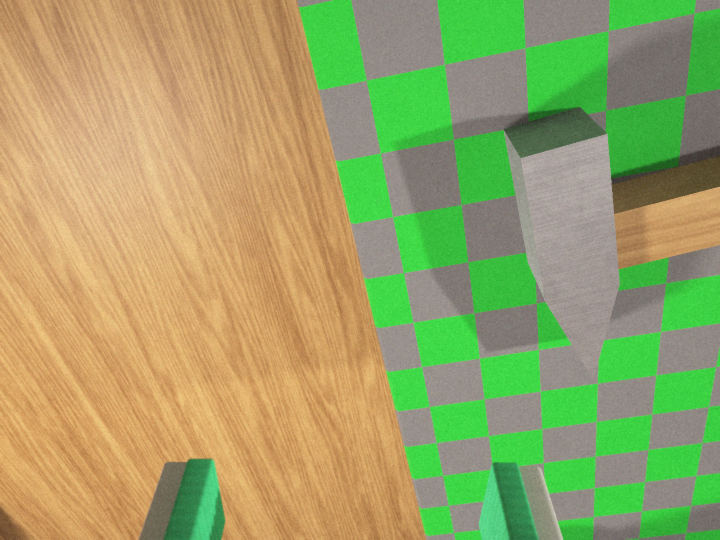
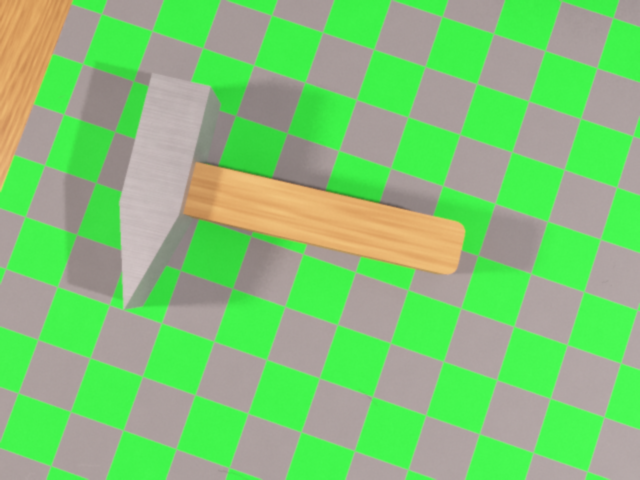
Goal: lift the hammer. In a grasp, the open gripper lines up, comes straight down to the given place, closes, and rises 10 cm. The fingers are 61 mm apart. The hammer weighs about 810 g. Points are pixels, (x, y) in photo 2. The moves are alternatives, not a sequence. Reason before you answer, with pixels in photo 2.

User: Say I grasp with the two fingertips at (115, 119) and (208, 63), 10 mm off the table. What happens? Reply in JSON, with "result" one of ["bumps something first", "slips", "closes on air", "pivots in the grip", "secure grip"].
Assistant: Way in: clear.
The fingers overlap it by 22 mm from their tips.
They meet a corner or a slope.
That's too steep for friction to hold.
Answer: {"result": "slips"}

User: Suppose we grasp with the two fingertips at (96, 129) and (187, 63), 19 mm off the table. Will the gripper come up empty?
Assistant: Way in: clear.
The fingers overlap it by 12 mm from their tips.
They meet a corner or a slope.
That's too steep for friction to hold.
Answer: Yes
